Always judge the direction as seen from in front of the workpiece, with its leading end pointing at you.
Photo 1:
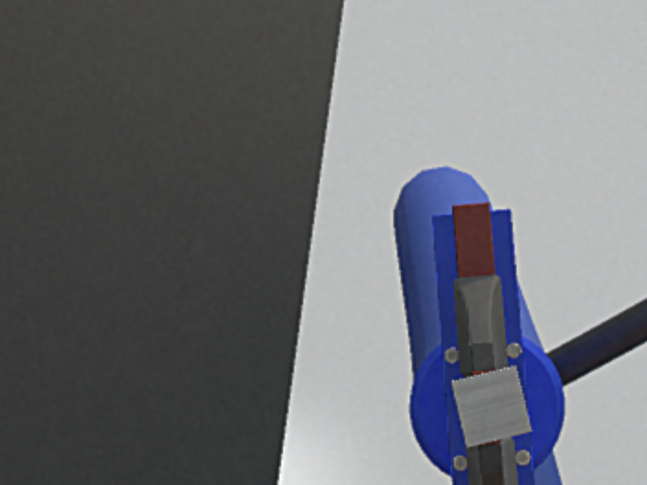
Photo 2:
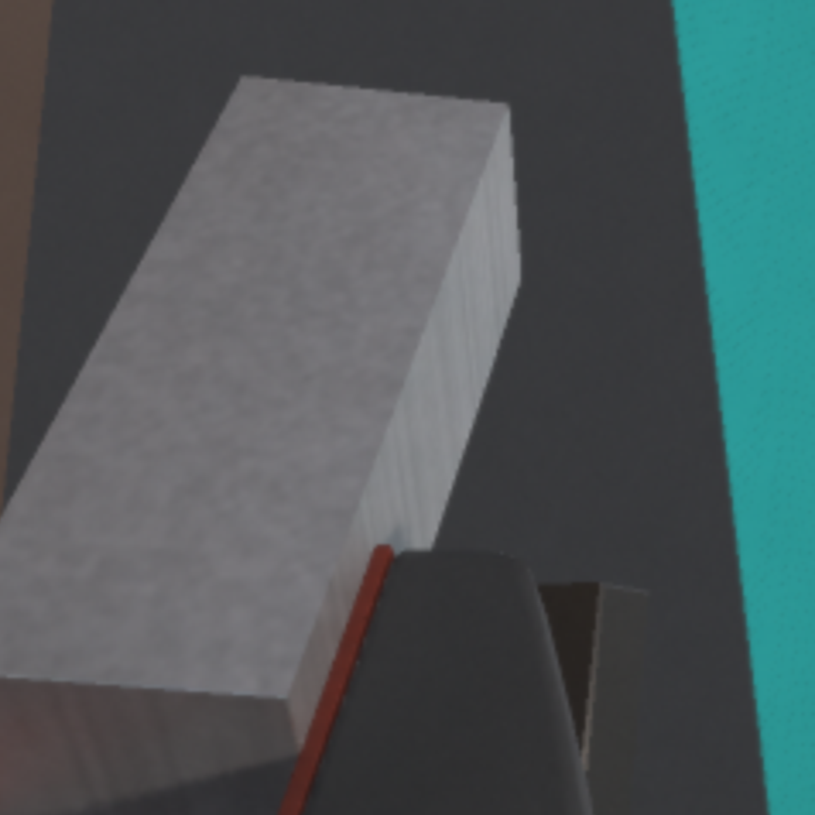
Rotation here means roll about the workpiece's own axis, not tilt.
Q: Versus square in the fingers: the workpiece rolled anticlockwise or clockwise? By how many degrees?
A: anticlockwise, 9 degrees
